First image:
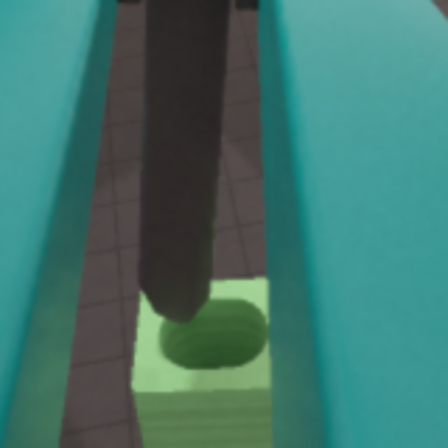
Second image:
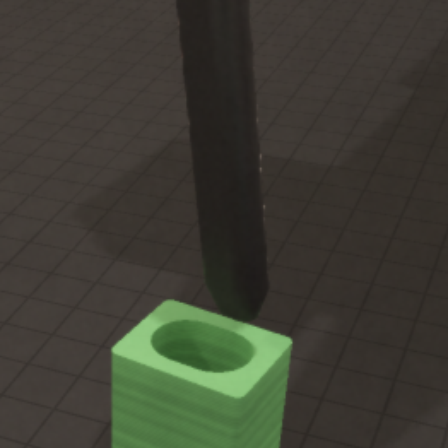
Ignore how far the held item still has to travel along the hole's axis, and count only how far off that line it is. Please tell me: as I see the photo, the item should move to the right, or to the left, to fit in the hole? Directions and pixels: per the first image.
To the right
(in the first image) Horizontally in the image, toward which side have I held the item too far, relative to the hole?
The left.
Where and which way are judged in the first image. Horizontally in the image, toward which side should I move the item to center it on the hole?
The right.
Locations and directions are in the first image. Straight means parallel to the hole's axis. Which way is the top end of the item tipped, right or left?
It's tipped right.
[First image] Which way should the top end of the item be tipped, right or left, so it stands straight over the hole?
It should be tipped left.
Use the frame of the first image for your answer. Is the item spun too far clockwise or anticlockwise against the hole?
clockwise
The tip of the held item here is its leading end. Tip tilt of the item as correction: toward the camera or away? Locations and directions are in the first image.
As correction, the tip should be tilted 2° toward the camera.
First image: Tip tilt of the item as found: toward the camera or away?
As found, the tip is tilted 2° away from the camera.
